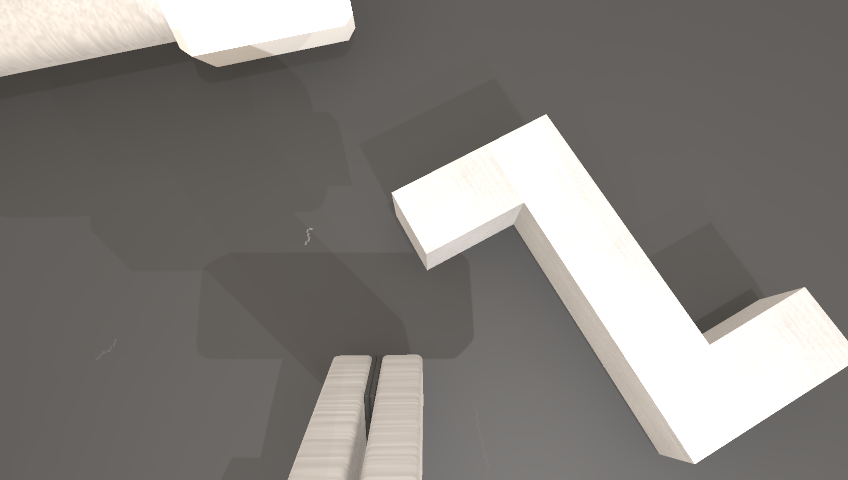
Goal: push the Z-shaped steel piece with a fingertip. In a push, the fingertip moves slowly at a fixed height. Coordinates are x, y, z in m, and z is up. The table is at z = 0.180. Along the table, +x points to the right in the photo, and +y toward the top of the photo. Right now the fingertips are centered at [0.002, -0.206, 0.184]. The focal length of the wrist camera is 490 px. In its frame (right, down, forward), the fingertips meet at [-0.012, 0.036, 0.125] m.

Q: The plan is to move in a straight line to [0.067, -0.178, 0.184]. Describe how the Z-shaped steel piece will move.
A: It slides along with almost no turn.

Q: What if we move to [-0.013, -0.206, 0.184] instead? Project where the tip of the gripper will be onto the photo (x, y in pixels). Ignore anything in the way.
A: [317, 379]

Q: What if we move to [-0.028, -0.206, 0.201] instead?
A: [235, 378]

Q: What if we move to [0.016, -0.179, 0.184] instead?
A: [430, 278]
